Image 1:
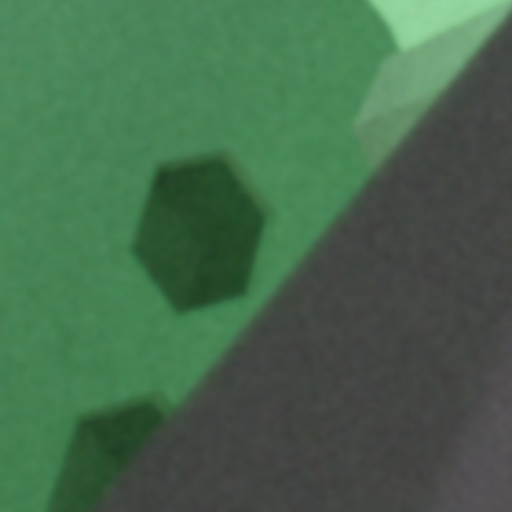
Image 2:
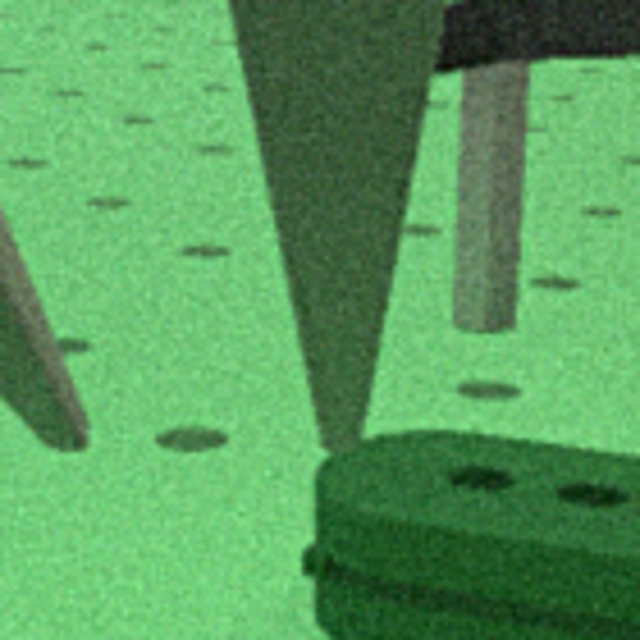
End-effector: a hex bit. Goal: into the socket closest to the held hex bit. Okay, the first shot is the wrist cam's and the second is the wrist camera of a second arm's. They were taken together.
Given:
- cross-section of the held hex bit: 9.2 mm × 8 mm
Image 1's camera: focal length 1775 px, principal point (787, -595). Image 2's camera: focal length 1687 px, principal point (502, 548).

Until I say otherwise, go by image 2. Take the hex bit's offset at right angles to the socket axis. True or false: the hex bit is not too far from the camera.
False
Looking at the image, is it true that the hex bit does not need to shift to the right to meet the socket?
No
